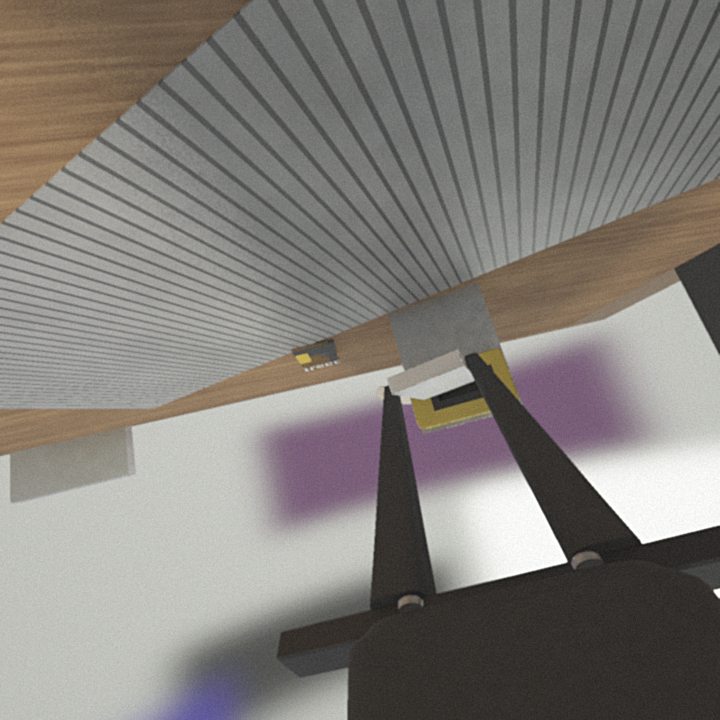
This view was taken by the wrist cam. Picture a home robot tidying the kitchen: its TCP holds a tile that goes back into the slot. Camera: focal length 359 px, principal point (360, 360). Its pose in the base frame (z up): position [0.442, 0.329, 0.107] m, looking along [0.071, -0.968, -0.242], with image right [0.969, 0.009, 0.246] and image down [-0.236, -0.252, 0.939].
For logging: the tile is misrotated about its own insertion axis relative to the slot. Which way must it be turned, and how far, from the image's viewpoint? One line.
clockwise 4 degrees
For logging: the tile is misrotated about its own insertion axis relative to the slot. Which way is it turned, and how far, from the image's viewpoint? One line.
counterclockwise 4 degrees
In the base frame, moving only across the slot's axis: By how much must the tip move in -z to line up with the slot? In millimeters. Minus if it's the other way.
-1.4
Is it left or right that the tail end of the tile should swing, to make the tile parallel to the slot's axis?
Right
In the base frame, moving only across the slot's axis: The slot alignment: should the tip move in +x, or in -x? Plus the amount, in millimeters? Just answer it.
+x, 5.5 mm
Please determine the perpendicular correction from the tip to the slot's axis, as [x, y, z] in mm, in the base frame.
[5.5, 2.0, 1.4]
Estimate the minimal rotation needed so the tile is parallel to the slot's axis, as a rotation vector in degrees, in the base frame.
[0, 0, -3]
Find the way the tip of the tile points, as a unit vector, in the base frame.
[0.40, -0.92, 0.00]
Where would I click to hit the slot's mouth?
(462, 387)
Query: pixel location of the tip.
(447, 384)
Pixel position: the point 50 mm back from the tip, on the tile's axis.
(429, 375)
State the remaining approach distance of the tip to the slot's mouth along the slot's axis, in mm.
Unclear when looking along the axis: probably 9 to 34 mm. A look from the side would help.
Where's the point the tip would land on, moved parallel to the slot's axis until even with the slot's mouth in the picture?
(452, 388)
